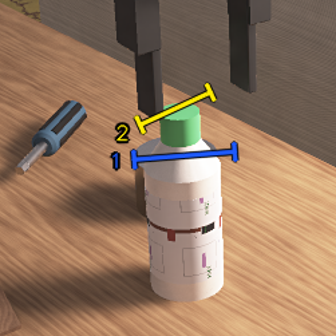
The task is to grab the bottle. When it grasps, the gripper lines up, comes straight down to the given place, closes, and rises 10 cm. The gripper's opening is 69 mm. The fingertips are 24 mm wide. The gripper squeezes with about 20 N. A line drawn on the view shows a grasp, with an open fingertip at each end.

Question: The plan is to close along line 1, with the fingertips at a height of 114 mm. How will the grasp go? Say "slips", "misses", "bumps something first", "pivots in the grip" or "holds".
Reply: slips
